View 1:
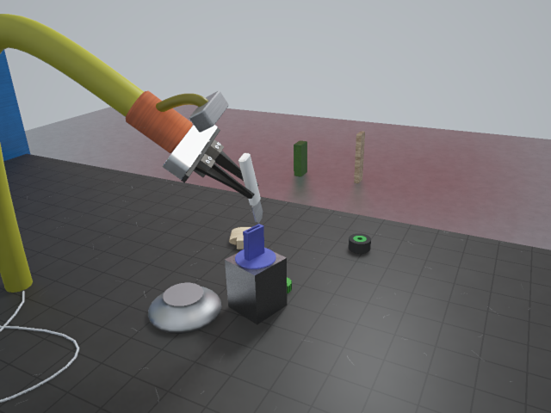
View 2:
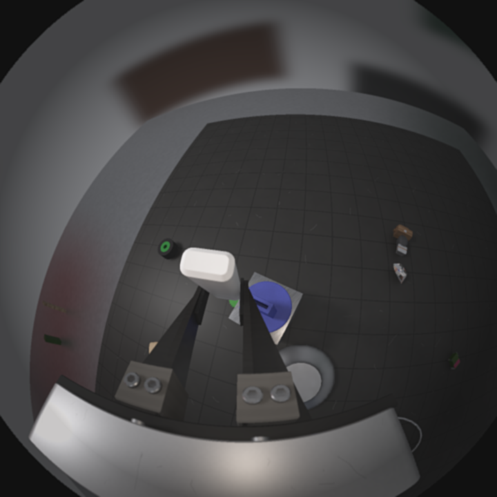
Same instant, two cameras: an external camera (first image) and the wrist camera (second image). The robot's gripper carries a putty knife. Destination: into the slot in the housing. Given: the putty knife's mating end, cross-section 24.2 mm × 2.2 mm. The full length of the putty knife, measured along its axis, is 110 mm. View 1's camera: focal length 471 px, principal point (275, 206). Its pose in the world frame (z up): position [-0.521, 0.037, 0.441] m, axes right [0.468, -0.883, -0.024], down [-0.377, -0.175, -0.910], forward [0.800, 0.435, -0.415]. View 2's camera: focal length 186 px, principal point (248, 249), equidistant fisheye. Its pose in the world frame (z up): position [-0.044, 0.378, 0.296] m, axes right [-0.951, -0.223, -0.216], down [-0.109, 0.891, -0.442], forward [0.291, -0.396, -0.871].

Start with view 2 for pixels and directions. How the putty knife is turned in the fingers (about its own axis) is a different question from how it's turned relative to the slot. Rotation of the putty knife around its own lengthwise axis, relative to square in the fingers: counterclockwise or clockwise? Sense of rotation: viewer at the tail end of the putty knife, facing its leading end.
clockwise

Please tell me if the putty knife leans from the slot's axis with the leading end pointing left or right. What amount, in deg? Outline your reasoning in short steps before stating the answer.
Leading end at (232, 297)
50 mm back along its center line: (225, 289)
If it were straight, that would be at (210, 281)
The difference has a component of 15.1 px right
At about 1.39 px/mm, that's 15.1 / 1.39 = 10.9 mm
Its tail end leans asin(10.9 / 50) = 13° that way, so its leading end points left
=> 13 deg left

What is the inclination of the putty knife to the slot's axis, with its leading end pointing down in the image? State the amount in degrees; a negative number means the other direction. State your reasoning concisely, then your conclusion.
Leading end at (232, 297)
50 mm back along its center line: (225, 289)
If it were straight, that would be at (210, 281)
The difference has a component of 7.4 px down in the image
At about 1.44 px/mm, that's 7.4 / 1.44 = 5.1 mm
Its tail end leans asin(5.1 / 50) = 6° that way, so its leading end points up in the image
=> -6

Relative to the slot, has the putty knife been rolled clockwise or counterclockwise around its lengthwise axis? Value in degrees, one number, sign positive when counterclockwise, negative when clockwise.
21

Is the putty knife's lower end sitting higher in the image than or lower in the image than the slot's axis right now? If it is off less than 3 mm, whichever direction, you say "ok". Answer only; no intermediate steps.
higher
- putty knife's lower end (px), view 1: (260, 220)
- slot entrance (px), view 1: (253, 228)
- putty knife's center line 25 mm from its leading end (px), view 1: (256, 207)
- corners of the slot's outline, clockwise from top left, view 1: (245, 231), (258, 225), (260, 225), (247, 232)
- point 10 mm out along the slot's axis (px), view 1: (253, 222)
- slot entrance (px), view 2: (255, 301)
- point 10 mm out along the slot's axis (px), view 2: (252, 299)
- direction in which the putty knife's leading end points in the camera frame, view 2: [0.00, 0.36, 0.93]
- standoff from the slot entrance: 2.6 mm
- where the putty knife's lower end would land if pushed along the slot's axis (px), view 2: (232, 297)
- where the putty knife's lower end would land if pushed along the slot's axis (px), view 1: (260, 222)

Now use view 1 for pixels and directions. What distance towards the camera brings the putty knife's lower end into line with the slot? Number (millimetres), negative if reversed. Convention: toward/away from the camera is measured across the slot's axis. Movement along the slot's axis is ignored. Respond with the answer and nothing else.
18.7

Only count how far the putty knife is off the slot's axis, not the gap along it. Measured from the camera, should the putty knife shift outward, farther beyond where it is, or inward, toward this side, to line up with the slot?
Inward
